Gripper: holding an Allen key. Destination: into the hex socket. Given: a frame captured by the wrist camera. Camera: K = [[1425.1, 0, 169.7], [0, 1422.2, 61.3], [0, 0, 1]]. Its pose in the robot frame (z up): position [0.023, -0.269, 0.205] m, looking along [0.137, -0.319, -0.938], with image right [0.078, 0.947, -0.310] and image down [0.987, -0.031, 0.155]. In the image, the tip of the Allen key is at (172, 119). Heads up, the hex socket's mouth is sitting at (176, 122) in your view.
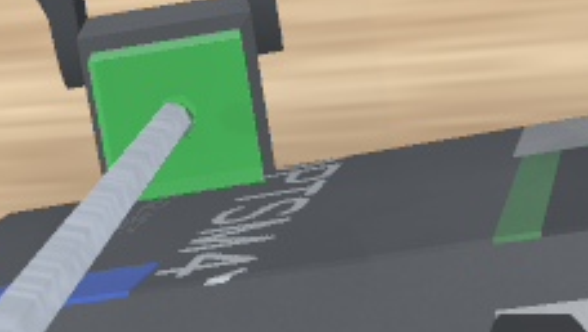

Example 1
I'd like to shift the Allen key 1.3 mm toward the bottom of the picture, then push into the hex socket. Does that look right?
No. Swing the Allen key's tail end 8 deg to the right, pivoting on its tip. Twist it 17 deg anticlockwise, as seen from its tail end. Then make that move, and slide it straight in.

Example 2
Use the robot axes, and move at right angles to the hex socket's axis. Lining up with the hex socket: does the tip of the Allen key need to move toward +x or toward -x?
+x

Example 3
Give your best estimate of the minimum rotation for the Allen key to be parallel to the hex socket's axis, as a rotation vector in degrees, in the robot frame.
[-8, 2, 0]

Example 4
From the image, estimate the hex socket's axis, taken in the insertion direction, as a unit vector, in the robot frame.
[-0.05, -0.29, -0.96]

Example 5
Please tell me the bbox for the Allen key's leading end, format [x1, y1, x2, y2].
[155, 102, 190, 136]

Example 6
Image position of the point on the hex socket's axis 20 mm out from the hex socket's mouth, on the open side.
(174, 171)

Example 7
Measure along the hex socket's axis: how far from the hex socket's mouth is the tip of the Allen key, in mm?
Hard to tell from nearly end-on: about 0 to 11 mm. A side view would settle it.

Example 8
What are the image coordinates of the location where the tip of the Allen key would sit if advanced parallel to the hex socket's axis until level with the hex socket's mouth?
(173, 109)

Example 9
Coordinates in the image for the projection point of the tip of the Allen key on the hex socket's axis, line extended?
(176, 131)
